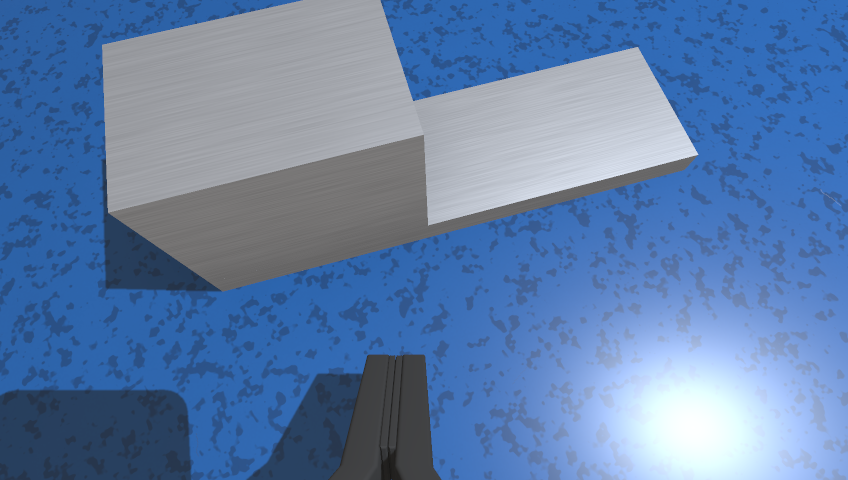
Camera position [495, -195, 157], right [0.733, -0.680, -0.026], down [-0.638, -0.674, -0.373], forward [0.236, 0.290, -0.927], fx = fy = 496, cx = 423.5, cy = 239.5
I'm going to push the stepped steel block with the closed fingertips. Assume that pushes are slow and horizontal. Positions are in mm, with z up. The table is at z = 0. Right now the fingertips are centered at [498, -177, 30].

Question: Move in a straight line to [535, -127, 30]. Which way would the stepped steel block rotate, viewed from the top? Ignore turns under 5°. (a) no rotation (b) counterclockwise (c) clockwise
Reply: b

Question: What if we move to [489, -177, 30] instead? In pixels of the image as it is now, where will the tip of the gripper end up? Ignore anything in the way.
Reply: [369, 400]

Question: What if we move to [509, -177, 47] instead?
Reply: [426, 331]

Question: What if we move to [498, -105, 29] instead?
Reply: [235, 190]

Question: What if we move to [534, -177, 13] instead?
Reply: [489, 298]
